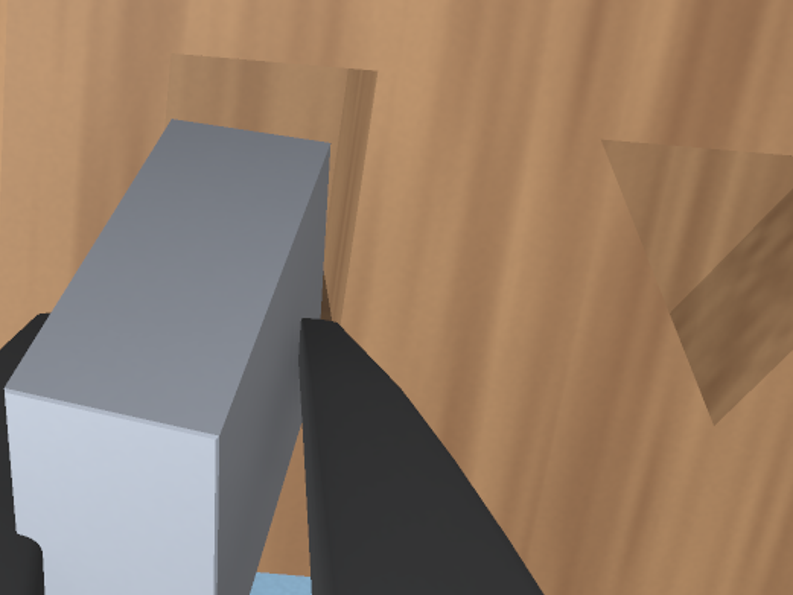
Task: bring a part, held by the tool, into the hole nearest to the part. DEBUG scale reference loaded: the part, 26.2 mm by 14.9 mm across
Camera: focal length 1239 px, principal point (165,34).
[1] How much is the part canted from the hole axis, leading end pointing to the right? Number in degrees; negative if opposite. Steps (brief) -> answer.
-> Leading end at (247,247)
30 mm back along its center line: (149,474)
If it were straight, that would be at (259,453)
The difference has a component of 112.4 px to the left
At about 13.46 px/mm, that's 112.4 / 13.46 = 8.4 mm
Its back end leans asin(8.4 / 30) = 16° that way, so its leading end points to the right
=> 16
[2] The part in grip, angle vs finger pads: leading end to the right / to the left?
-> Right
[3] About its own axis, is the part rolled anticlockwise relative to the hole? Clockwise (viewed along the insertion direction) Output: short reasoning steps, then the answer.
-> Across its leading end, its midline runs from (173,234) to (324,261)
Matched to the hole, that would run from (173,230) to (323,265)
So it's rolled about 4° anticlockwise
=> Yes
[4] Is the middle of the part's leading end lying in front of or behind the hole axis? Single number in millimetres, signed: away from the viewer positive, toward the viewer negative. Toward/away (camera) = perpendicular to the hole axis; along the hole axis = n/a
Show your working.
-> Leading end at (247,247), hole at (257,207)
Gap along the axis ≈ 3.5 mm
Pushed straight in, it lands at (246,229)
Its miss has a component of 21.5 px away from the viewer
Scale that way ≈ 9.05 px/mm
Offset = 21.5 / 9.05 = 2.4 mm
=> 2.4
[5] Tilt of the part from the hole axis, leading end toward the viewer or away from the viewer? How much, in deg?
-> 5 degrees toward
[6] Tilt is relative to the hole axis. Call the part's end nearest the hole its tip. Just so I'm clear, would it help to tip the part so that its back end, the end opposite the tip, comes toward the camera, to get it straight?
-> Yes
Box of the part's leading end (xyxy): [172, 117, 331, 369]
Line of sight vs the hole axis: 28 degrees
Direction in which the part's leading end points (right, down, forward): [0.30, -0.42, 0.85]
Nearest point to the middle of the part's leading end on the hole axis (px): (258,225)
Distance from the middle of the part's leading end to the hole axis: 2.7 mm
